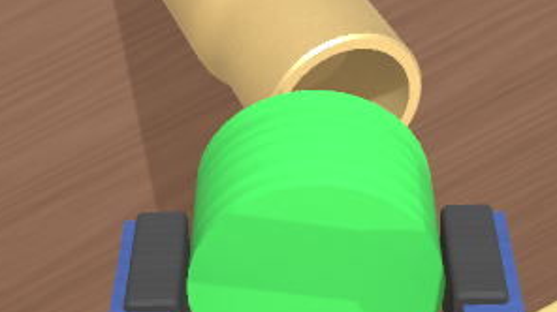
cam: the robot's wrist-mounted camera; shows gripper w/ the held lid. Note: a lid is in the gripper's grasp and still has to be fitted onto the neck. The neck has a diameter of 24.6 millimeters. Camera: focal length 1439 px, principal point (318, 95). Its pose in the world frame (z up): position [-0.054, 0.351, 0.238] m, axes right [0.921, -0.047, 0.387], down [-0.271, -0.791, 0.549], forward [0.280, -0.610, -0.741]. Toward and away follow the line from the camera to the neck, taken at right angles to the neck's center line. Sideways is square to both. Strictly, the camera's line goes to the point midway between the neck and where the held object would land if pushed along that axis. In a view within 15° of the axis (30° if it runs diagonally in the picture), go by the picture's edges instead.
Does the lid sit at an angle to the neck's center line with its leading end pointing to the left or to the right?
Right
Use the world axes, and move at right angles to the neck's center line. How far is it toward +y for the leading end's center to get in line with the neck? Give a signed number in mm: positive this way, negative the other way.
-3.8
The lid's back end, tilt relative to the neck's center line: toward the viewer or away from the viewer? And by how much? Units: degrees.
Toward, 14.0 deg
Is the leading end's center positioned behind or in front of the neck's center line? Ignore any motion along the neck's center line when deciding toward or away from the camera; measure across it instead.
In front
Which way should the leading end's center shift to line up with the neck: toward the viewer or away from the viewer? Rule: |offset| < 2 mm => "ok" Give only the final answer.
Away
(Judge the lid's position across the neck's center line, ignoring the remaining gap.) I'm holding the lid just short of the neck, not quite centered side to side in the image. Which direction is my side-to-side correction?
Rightward.
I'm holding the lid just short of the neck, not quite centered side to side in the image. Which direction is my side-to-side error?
Leftward.
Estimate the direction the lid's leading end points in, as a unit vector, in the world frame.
[0.37, -0.09, -0.93]
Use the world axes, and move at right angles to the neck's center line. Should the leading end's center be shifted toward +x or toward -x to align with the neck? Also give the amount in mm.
+x, 12.3 mm
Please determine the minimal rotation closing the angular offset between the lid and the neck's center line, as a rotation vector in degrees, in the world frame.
[5, 22, 0]
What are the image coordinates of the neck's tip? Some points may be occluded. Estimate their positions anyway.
(346, 108)
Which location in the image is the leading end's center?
(313, 187)
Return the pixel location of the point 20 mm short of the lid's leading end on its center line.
(316, 287)
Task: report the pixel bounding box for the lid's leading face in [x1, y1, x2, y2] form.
[197, 89, 430, 277]
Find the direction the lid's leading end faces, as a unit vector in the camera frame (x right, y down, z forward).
[-0.02, -0.54, 0.84]
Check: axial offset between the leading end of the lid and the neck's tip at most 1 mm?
No
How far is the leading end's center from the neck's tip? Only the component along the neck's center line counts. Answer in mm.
17.9 mm
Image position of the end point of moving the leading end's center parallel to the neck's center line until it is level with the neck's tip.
(264, 111)
